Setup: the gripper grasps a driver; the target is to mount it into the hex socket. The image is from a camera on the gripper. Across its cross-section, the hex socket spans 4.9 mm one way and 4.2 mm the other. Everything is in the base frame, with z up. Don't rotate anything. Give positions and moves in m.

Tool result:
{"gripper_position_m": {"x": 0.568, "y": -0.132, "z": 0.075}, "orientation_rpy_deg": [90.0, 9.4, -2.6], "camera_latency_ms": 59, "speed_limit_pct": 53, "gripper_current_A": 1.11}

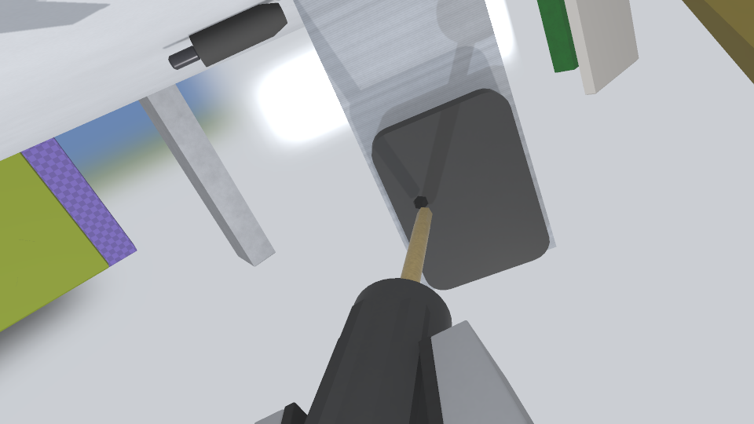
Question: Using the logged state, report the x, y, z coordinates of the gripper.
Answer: {"x": 0.568, "y": -0.132, "z": 0.075}
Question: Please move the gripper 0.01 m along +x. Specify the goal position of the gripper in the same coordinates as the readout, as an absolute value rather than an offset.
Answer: {"x": 0.578, "y": -0.132, "z": 0.075}
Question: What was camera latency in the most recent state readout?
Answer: 59 ms
